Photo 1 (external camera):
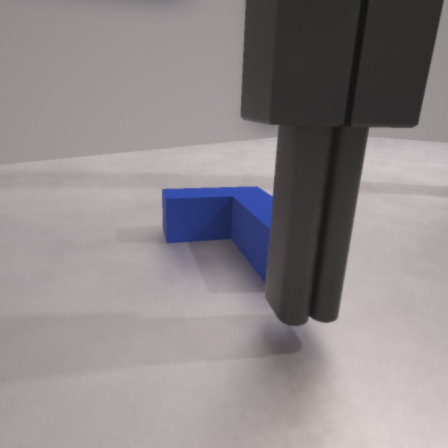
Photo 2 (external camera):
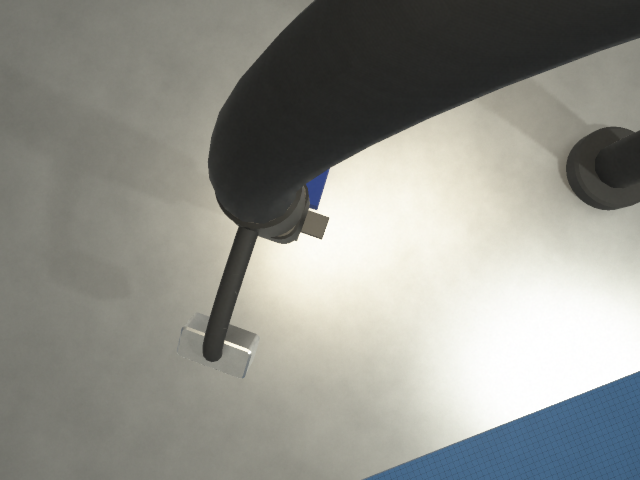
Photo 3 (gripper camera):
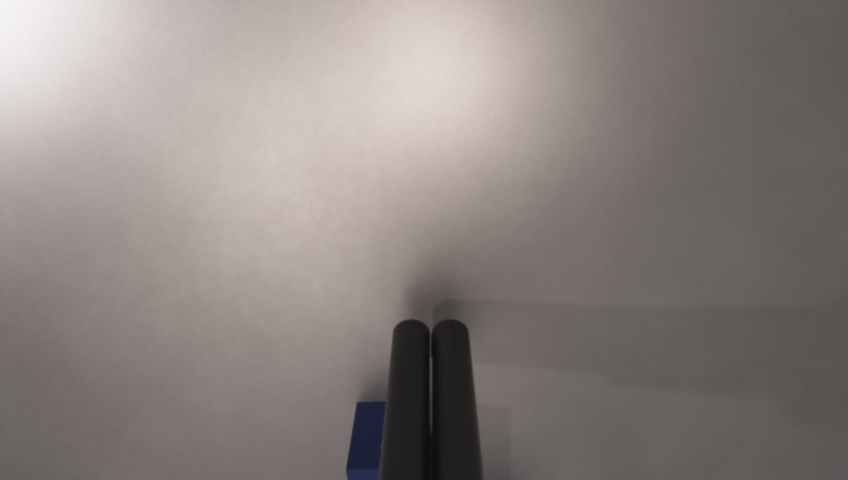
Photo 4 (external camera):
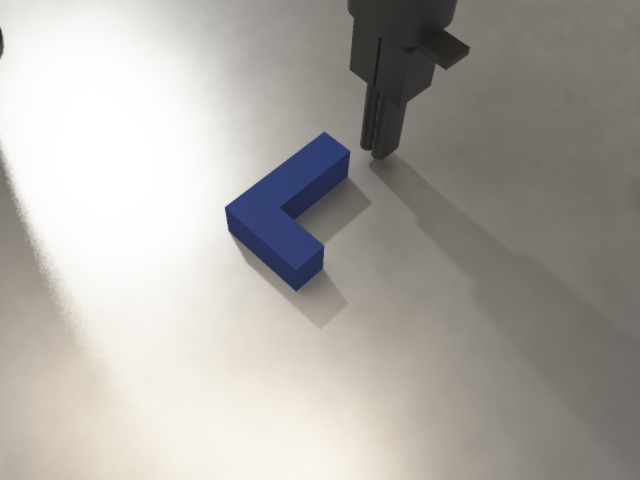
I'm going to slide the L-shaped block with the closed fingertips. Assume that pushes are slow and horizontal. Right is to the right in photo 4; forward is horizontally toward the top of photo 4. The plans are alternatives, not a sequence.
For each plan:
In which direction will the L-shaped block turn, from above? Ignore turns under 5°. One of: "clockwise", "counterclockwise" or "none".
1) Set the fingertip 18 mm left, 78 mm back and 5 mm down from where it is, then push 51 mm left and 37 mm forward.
counterclockwise
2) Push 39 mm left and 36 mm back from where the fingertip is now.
none
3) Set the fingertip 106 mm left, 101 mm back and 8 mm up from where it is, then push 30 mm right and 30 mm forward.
none
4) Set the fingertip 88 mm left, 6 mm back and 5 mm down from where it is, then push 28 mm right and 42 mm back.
clockwise
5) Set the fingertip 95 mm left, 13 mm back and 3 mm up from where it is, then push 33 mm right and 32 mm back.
clockwise
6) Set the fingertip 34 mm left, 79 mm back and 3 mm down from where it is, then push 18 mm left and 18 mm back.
clockwise
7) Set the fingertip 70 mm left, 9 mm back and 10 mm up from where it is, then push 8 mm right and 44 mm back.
clockwise
